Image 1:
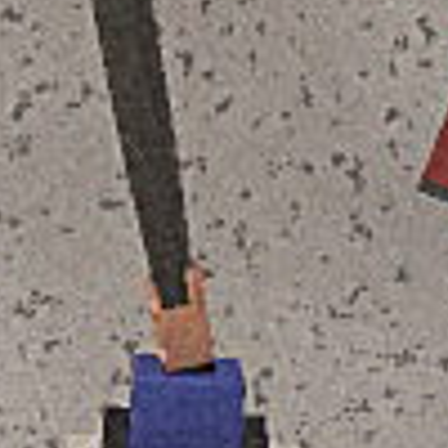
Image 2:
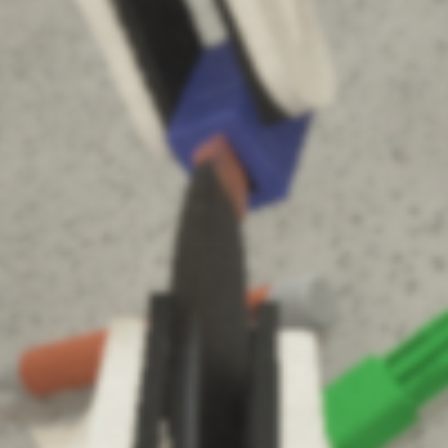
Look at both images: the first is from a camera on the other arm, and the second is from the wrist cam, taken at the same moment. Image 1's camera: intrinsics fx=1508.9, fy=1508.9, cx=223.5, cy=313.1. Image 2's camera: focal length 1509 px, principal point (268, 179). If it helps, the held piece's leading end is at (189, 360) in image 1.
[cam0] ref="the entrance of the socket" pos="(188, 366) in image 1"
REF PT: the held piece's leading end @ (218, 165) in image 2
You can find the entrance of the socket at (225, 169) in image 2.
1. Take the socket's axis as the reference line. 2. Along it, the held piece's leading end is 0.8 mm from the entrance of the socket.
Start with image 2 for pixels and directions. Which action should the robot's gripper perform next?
Swing the held piece's rear end 8° left and 11° to the far side, pivoting on its tip. Roll it 6° counterclockwise, as seen from its rear end. Shift the held piece 1.1 mm right and 0.9 mm to the far side. Then guide it straight in.
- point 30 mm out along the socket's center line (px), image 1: (207, 55)
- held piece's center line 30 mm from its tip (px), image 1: (131, 50)
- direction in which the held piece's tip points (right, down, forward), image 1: [0.18, 0.97, 0.16]
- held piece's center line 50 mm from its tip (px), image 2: (205, 402)
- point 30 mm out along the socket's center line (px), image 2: (166, 324)
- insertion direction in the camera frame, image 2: [0.19, -0.57, 0.80]
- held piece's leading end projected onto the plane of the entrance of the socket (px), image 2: (219, 161)
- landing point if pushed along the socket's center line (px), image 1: (189, 369)
